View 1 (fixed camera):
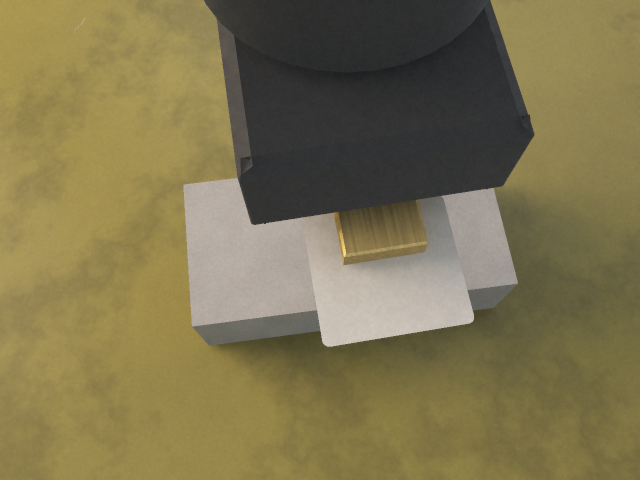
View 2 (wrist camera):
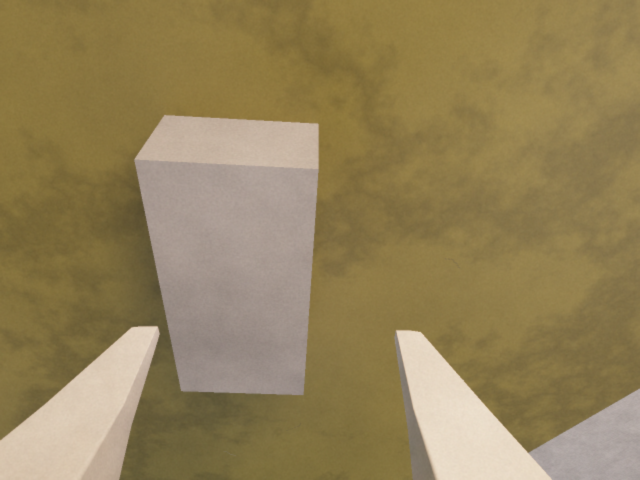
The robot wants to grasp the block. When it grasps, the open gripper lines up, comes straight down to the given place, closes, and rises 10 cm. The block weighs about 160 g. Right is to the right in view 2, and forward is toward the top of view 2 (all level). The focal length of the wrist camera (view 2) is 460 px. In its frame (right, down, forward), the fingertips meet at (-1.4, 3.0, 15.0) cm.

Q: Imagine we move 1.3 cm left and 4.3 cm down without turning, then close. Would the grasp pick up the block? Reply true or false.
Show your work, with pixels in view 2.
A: Open fingertips: (155, 248) and (348, 252)
Their height above the table: 0.3 cm
Way in: clear.
The fingers overlap it by 2.8 cm from their tips.
Width at the pads: 5.1 cm
Once gripped, the pads press on it head-on.
Weight: about 160 g
Center of mass: (242, 271), 0.1 cm horizontally from the middle of where it's gripped
The pads can hold that.
Answer: true

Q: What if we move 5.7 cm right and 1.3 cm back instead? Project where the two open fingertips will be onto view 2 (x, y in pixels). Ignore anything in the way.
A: (334, 356) and (557, 359)

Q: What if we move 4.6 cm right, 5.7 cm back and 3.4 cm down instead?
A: (304, 357) and (471, 360)

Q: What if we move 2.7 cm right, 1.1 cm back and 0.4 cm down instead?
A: (245, 343) and (467, 346)

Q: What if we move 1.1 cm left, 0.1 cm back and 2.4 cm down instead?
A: (146, 282) and (356, 285)

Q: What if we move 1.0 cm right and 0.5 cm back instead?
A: (192, 340) and (423, 343)

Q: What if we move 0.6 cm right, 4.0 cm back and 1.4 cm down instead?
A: (203, 372) and (394, 375)

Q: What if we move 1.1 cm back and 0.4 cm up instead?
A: (162, 361) and (393, 364)

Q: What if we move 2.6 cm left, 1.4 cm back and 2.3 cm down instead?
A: (115, 307) and (316, 311)
